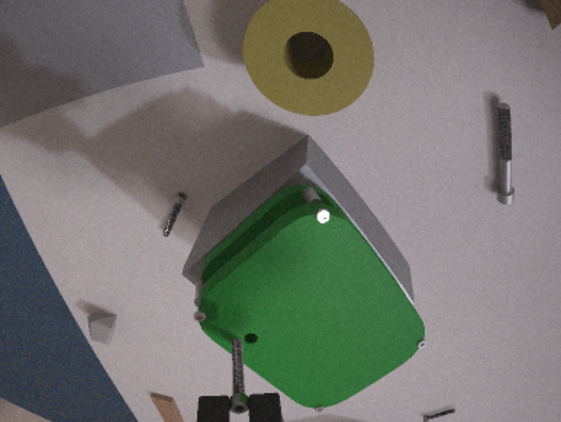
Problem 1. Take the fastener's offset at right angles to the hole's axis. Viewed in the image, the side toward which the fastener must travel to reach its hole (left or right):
Right
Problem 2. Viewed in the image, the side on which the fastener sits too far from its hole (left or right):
Left
